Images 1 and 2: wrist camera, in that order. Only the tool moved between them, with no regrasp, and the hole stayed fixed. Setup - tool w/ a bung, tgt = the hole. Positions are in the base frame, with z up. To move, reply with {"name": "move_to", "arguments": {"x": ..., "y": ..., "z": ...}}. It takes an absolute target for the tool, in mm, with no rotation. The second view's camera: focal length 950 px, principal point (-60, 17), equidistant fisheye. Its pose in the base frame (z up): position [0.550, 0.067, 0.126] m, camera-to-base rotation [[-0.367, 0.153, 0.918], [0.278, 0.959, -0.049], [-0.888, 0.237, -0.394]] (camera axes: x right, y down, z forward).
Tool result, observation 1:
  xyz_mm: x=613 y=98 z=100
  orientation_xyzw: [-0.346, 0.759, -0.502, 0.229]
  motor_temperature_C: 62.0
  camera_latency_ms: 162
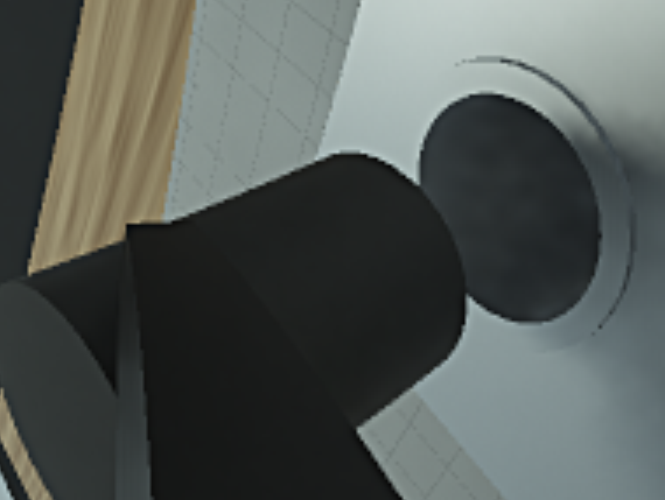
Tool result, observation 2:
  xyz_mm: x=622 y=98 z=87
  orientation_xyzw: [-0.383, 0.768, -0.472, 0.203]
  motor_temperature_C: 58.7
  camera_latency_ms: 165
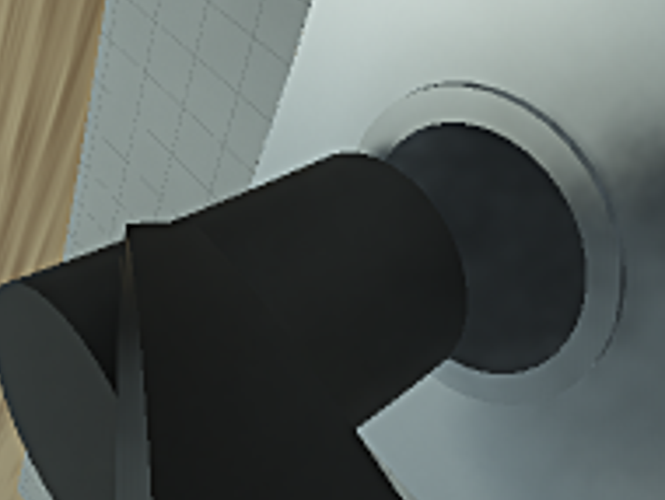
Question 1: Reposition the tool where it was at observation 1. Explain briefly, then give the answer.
Now at x=622 y=98 z=87
Move by x=-9 y=0 z=13
x: 622 - 9 = 613
y: 98 + 0 = 98
z: 87 + 13 = 100
Final answer: {"name": "move_to", "arguments": {"x": 613, "y": 98, "z": 100}}
